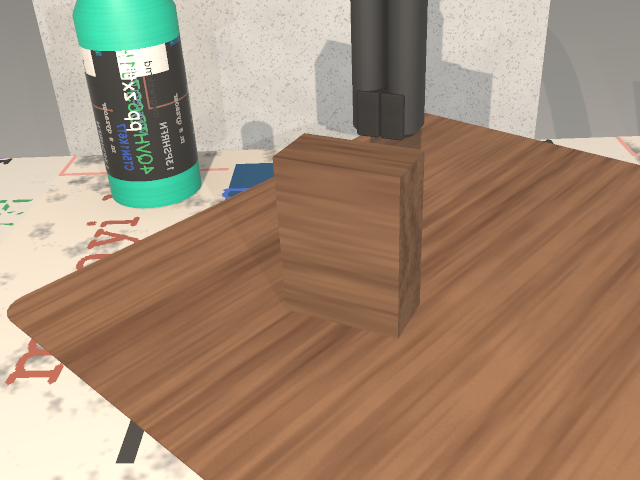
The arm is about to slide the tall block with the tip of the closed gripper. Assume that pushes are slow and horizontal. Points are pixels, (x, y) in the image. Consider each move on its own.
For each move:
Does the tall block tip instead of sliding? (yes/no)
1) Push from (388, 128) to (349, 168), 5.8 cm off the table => yes
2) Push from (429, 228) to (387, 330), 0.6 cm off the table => no
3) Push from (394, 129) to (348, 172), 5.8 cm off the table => yes
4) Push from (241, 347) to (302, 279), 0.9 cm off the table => no
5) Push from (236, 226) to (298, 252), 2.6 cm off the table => no
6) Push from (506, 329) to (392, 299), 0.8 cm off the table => no
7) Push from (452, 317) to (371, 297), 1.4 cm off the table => no
